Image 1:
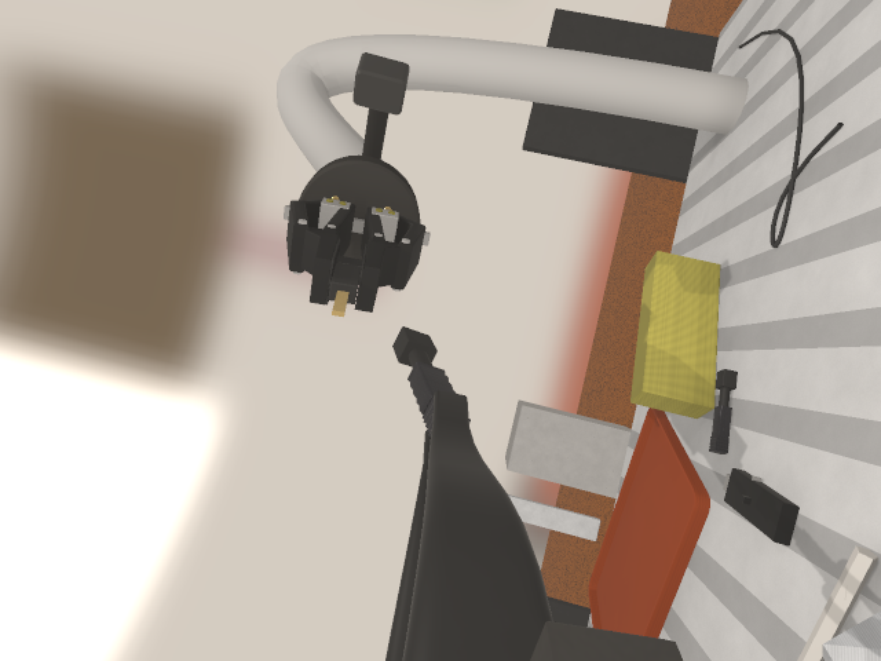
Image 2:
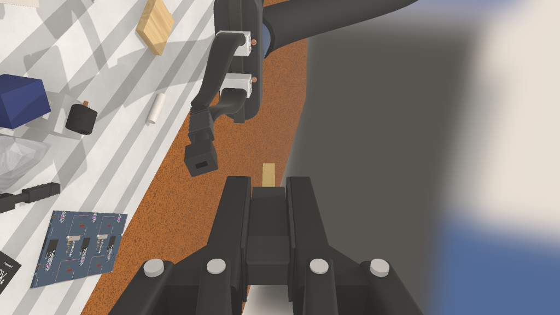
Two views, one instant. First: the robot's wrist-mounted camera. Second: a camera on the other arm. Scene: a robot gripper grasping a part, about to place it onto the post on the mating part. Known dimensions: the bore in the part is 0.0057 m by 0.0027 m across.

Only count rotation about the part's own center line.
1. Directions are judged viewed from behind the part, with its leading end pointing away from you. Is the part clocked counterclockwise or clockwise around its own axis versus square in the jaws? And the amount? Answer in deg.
Clockwise, 15.0°
